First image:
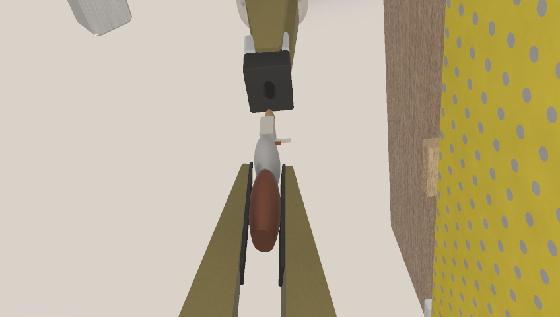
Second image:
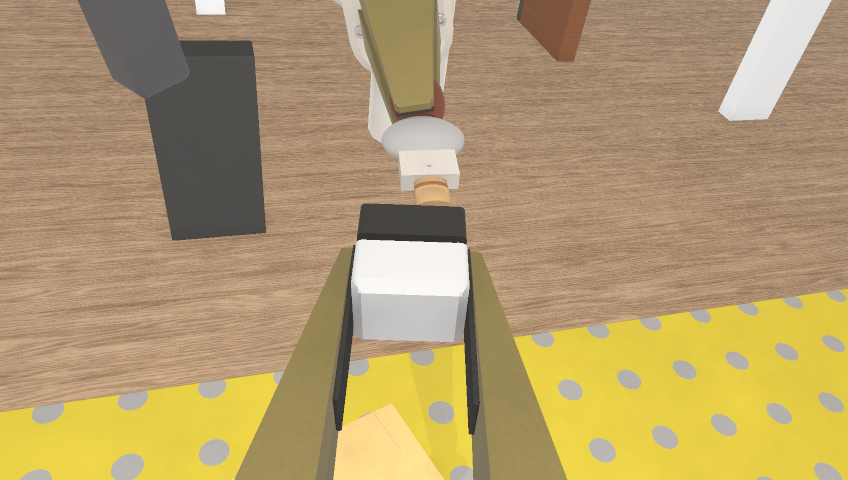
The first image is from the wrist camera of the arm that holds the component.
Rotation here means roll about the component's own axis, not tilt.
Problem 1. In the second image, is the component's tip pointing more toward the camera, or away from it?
Toward
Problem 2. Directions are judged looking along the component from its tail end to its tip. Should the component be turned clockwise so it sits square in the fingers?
Yes
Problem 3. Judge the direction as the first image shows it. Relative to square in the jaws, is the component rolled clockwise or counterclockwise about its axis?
Counterclockwise
